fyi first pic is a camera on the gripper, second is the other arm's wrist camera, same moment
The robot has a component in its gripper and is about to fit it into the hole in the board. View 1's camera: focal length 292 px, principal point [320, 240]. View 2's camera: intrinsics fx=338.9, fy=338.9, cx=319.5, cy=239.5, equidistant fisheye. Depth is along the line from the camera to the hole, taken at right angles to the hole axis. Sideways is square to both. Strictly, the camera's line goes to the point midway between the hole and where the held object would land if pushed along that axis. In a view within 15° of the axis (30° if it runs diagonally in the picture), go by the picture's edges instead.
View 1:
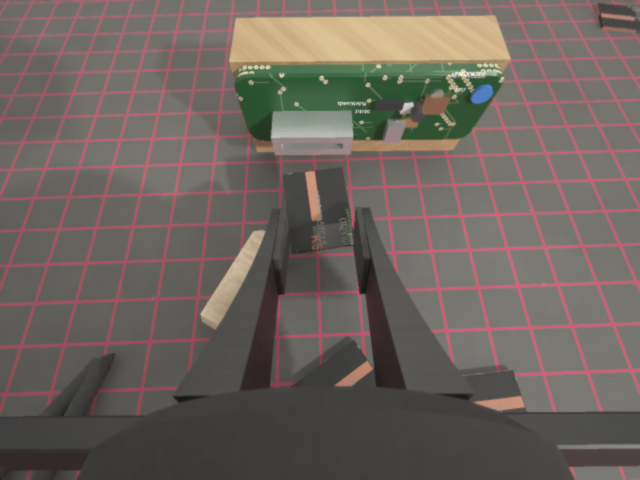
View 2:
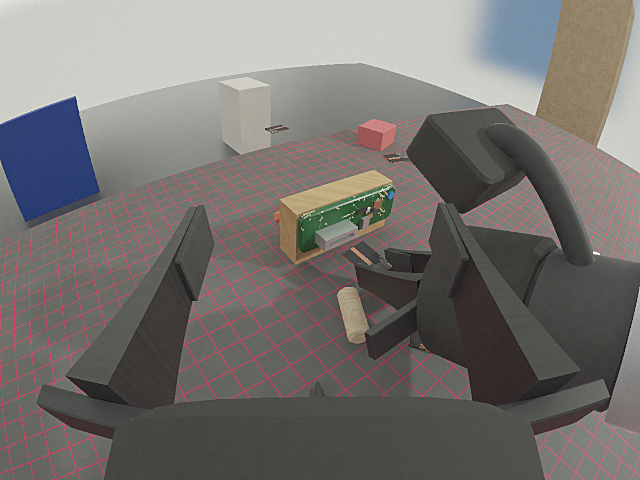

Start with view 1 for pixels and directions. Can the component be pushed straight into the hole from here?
Not yet. Swing the component's tail end 8° to the left and 8° toward the viewer, pivoting on its leading end. Then slide it straight in.
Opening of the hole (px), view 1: [312, 146]
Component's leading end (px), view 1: [312, 171]
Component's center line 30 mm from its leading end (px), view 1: [322, 244]
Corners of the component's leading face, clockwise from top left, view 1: [282, 174], [342, 166], [341, 169], [282, 176]
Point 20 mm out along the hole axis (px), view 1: [312, 187]
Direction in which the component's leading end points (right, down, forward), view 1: [-0.14, -0.96, 0.23]
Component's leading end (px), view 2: [352, 248]
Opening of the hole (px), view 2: [341, 239]
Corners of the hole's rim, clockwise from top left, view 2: [329, 243], [354, 232], [353, 235], [329, 246]
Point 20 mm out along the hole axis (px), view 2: [358, 253]
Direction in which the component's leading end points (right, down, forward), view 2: [-0.67, -0.59, 0.44]
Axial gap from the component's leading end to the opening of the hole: 12.5 mm
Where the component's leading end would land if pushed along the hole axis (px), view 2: [341, 239]
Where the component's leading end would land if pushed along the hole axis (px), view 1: [312, 146]
